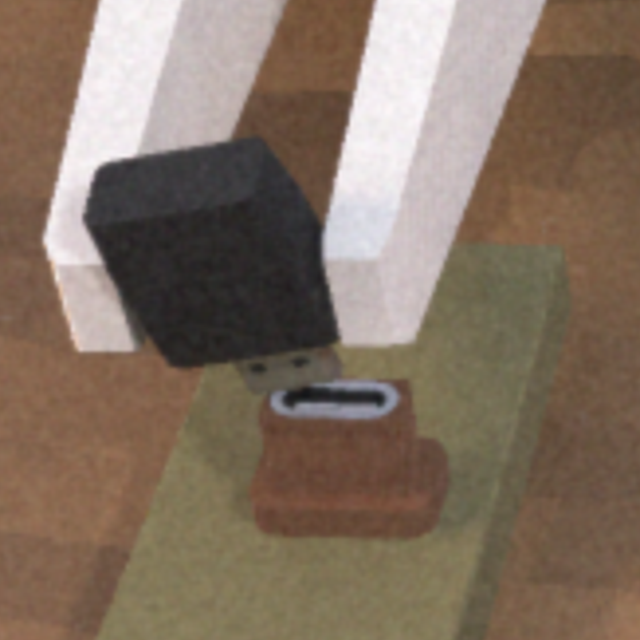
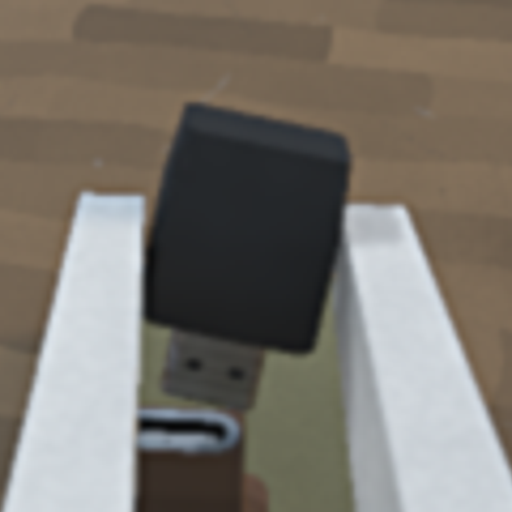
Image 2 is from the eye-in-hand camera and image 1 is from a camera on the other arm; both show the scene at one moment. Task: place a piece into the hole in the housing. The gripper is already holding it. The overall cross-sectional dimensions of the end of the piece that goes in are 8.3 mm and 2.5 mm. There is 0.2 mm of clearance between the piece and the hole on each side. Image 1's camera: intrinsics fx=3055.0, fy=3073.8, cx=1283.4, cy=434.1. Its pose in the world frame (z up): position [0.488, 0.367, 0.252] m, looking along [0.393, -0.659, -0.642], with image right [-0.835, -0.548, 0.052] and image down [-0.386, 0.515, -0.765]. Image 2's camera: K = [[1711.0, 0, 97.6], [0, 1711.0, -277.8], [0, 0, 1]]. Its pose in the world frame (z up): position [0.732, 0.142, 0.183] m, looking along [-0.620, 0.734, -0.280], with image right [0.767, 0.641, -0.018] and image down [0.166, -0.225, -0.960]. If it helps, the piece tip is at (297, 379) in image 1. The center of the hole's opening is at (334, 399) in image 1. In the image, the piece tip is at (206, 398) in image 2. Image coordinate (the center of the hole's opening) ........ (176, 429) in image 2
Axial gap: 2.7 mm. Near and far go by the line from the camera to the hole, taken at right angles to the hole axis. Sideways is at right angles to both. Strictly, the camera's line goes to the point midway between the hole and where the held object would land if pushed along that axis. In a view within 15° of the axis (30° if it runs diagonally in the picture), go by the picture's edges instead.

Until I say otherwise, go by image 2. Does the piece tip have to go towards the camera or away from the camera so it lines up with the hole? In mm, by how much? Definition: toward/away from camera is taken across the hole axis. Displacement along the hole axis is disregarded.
towards, 0.7 mm

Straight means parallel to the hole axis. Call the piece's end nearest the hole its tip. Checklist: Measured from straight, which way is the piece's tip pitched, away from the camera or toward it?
The tip is pitched 10° toward the camera.

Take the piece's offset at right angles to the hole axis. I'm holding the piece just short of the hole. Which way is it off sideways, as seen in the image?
Right.

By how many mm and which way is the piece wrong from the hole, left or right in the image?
2.5 mm right

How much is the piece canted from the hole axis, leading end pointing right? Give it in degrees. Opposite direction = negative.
-12

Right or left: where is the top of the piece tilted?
right

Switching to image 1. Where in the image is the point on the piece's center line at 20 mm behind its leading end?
(196, 216)

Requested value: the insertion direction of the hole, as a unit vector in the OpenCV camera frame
[-0.05, 0.77, 0.64]

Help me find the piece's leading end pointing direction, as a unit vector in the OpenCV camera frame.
[0.15, 0.62, 0.77]

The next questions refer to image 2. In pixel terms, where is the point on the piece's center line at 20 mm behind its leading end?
(256, 176)

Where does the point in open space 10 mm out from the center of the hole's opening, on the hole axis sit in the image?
(176, 328)

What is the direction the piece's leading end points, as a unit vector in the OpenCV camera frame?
[-0.20, 0.97, 0.11]

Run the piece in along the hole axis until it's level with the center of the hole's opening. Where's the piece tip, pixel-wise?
(206, 425)

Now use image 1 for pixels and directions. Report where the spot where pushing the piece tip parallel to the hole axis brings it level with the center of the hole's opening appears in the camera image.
(302, 404)
